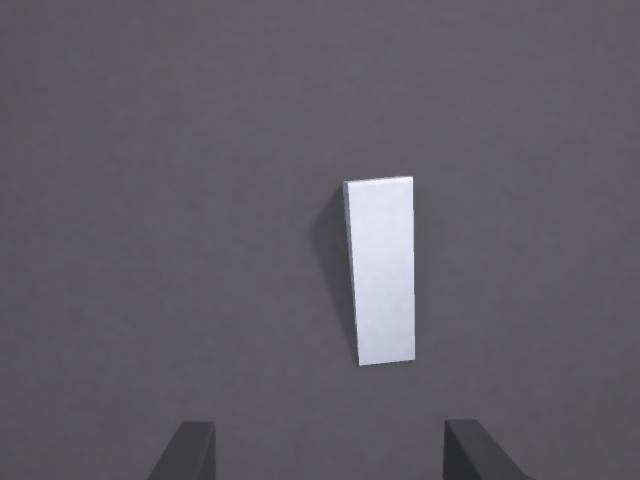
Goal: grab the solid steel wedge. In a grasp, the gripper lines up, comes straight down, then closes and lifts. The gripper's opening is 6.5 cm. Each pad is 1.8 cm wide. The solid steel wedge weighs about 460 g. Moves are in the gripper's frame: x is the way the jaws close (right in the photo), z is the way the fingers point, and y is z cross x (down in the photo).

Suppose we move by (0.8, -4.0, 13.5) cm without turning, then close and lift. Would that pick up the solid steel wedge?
No.

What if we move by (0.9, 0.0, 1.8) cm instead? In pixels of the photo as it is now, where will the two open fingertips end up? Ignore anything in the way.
(252, 424) and (456, 422)

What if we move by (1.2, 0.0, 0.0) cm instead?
(256, 451) and (483, 449)

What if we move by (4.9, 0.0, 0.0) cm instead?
(389, 450) and (611, 447)

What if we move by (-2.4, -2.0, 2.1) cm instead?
(146, 359) and (353, 358)

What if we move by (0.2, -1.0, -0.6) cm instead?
(217, 428) and (456, 426)

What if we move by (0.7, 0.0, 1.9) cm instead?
(247, 423) and (451, 421)
